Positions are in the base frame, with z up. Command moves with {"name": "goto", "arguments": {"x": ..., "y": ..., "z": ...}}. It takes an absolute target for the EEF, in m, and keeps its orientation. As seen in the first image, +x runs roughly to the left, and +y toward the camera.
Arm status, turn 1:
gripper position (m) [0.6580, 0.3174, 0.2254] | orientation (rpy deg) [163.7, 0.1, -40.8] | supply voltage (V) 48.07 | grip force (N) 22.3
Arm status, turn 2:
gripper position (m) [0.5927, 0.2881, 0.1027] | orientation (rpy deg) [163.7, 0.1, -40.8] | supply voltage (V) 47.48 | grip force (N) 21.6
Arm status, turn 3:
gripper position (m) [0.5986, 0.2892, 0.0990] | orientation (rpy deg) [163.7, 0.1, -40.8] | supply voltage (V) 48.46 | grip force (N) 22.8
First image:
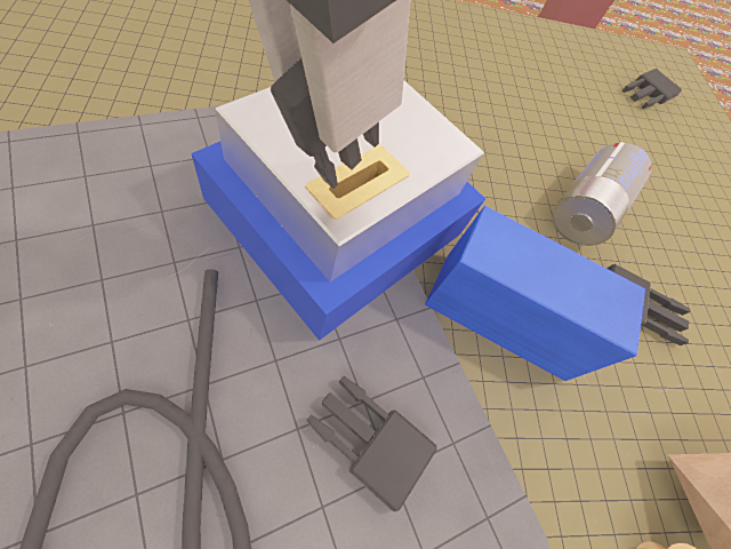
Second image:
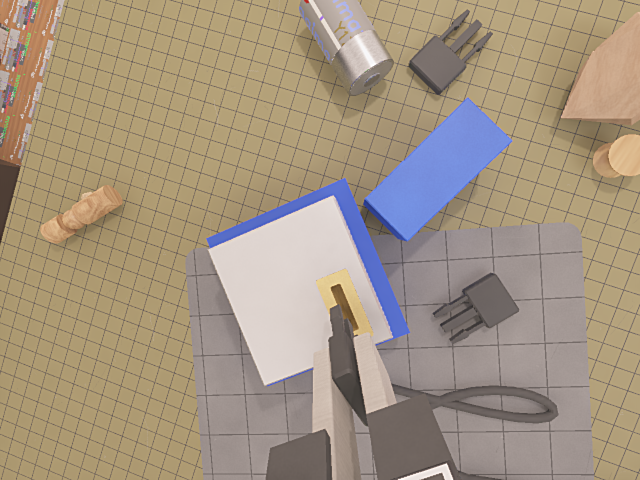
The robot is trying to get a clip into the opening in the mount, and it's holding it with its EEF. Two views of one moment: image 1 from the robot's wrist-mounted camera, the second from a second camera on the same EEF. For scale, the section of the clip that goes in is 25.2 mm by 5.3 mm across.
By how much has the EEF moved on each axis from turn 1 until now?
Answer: [-0.0594, -0.0282, -0.1264]

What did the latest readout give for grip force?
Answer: 22.8 N

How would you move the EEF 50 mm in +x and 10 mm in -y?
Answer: {"name": "goto", "arguments": {"x": 0.6486, "y": 0.2792, "z": 0.0990}}
